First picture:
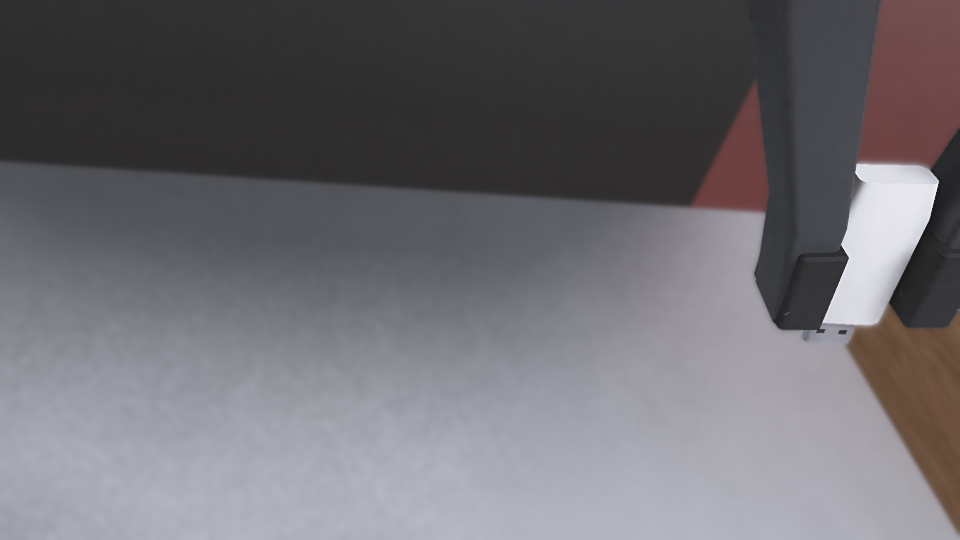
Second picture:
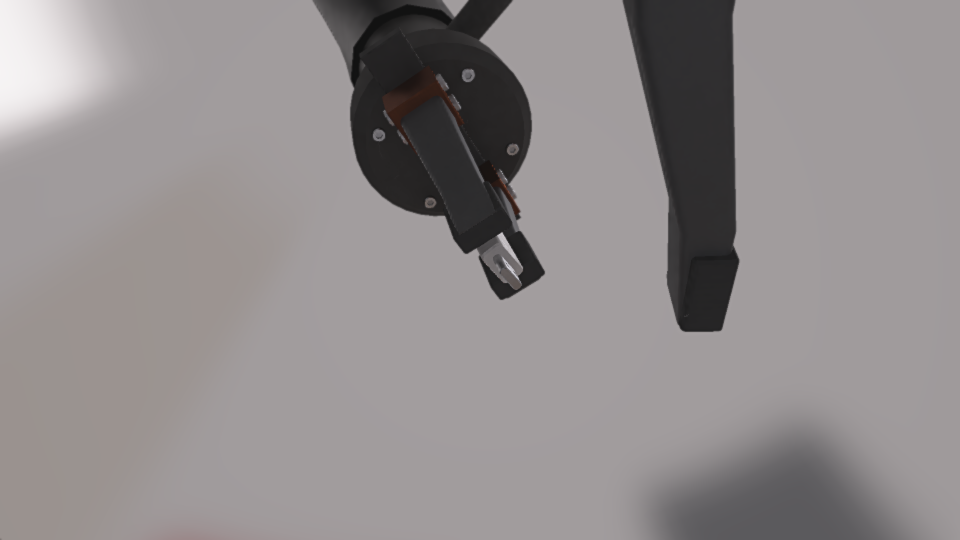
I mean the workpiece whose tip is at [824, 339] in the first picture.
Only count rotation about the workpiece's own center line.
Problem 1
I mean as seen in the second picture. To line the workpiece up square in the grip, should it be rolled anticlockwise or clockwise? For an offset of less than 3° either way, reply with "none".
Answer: Clockwise
